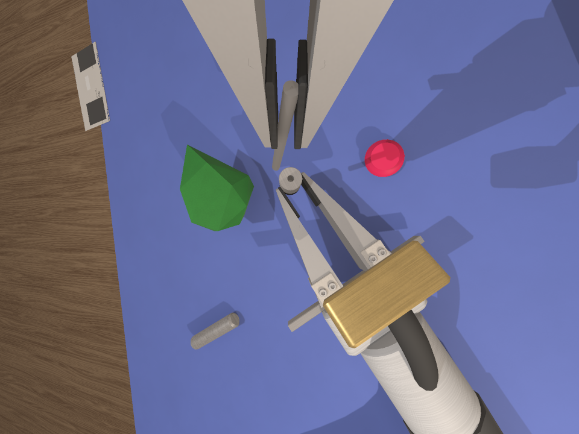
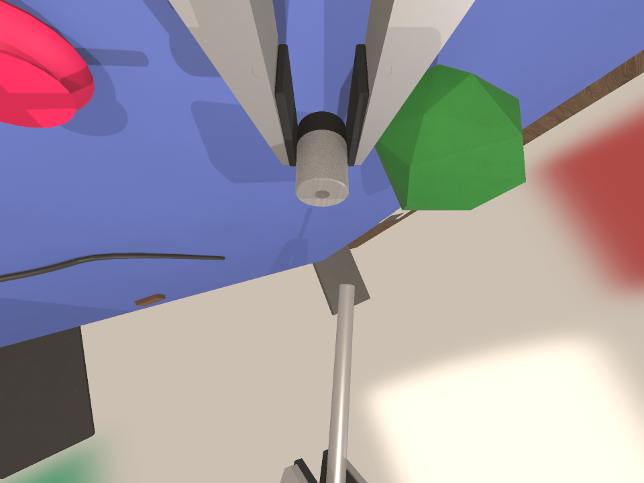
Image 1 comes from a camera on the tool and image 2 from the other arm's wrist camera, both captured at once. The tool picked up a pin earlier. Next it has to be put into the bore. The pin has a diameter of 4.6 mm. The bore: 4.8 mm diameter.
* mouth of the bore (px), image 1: (290, 178)
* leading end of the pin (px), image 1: (275, 166)
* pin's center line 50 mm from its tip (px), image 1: (284, 125)
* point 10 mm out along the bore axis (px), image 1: (291, 175)
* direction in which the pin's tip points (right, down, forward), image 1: [-0.12, 0.07, 0.99]
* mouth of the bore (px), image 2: (322, 194)
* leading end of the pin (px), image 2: (347, 285)
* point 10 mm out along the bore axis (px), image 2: (322, 223)
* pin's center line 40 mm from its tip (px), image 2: (337, 451)
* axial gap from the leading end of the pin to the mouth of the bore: 27.6 mm
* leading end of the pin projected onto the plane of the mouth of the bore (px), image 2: (343, 203)
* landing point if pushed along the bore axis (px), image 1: (277, 177)

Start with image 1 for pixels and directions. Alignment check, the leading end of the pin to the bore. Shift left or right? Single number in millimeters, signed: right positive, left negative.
9.5

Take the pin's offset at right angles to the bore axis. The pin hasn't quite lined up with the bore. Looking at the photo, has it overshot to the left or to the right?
It has overshot to the left.

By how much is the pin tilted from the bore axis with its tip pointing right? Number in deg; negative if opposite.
-5.7

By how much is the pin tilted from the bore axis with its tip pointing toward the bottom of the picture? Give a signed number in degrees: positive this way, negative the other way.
1.7

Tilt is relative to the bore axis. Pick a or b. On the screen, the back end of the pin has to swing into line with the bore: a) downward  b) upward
a

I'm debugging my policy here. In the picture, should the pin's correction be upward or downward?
Downward

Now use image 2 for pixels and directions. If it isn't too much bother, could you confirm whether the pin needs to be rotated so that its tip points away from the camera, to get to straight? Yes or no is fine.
No

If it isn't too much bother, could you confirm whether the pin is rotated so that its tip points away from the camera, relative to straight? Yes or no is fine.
Yes
